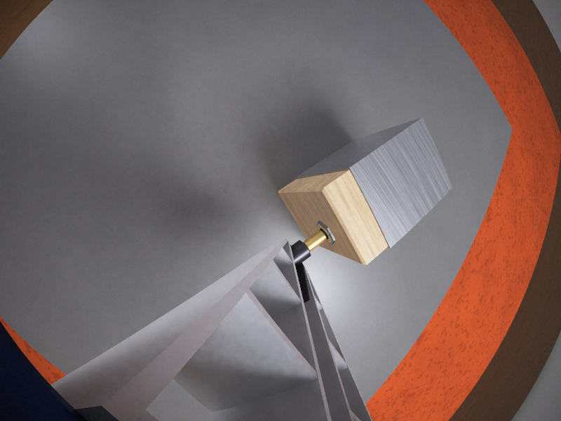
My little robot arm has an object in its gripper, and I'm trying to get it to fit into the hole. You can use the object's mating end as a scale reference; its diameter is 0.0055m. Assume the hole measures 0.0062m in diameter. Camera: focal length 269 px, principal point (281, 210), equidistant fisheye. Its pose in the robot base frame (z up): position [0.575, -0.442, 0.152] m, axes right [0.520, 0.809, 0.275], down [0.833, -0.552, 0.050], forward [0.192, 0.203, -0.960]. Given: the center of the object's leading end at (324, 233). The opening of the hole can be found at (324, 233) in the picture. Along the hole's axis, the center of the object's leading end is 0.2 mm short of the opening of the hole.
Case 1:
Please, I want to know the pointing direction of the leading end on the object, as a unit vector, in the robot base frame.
[0.00, 1.00, 0.00]
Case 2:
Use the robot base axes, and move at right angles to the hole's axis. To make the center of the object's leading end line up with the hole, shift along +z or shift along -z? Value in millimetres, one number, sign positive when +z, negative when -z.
0
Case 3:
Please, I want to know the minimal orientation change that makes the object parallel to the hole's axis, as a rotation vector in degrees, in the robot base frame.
[0, 0, 0]
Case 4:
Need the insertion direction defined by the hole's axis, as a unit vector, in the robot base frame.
[0.00, 1.00, 0.00]
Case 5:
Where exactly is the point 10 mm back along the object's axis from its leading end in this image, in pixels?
(306, 246)
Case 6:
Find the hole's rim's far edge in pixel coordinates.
(322, 234)
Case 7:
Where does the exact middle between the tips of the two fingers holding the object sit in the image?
(281, 262)
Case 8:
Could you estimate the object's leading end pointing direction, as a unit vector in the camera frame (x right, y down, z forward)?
[0.81, -0.55, 0.20]
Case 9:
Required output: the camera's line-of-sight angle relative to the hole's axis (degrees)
73.8
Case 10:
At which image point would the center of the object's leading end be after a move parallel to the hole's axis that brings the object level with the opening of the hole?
(324, 233)
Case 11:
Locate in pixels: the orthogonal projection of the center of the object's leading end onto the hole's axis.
(324, 233)
